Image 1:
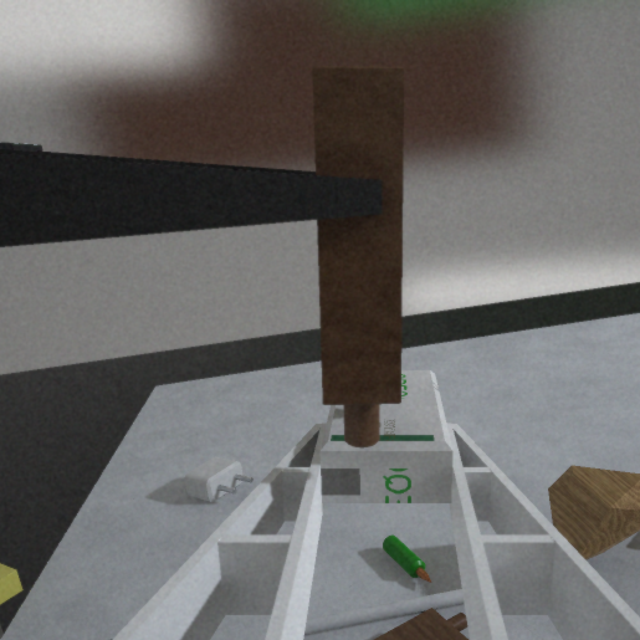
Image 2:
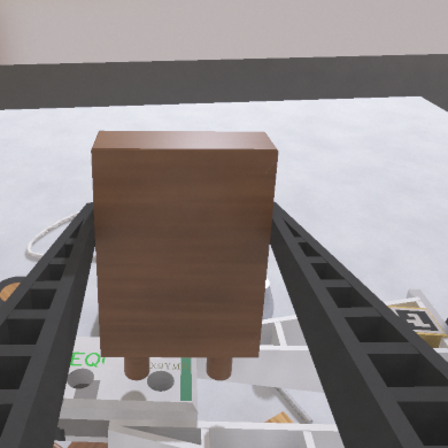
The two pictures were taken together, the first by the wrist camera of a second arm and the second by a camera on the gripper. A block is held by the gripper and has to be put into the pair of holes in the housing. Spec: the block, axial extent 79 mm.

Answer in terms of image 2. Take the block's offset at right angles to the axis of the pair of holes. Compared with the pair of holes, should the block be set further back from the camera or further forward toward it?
Further back
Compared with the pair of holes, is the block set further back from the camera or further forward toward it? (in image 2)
Further forward
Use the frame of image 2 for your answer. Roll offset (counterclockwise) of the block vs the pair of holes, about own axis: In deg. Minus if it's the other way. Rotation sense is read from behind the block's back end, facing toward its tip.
3
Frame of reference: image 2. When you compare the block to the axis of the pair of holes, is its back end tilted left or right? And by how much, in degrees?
1° right
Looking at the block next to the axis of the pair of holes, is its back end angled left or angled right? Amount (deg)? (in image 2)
1° right
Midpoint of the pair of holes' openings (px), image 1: [365, 406]
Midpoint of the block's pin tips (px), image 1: [361, 419]
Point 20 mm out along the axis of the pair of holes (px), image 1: [364, 338]
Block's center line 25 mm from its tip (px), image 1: [360, 322]
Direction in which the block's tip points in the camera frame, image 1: [0.00, 0.96, 0.29]
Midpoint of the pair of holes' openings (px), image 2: [120, 379]
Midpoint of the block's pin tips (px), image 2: [177, 372]
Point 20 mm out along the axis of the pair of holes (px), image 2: [118, 329]
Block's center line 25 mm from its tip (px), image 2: [179, 308]
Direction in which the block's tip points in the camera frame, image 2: [-0.01, 0.93, 0.36]
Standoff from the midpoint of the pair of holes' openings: 4.0 mm
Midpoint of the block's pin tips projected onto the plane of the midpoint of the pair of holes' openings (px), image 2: [177, 382]
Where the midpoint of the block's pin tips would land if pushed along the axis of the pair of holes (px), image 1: [361, 433]
